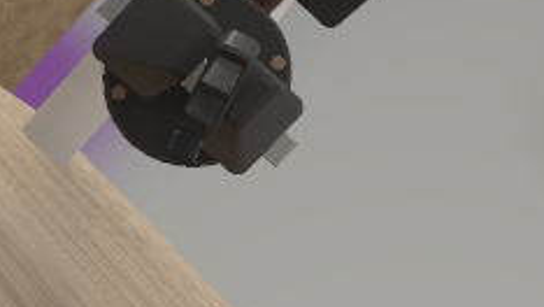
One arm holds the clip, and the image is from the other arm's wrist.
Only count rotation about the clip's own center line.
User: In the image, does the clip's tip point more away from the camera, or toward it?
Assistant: toward
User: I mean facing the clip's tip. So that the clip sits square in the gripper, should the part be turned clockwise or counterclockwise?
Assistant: clockwise
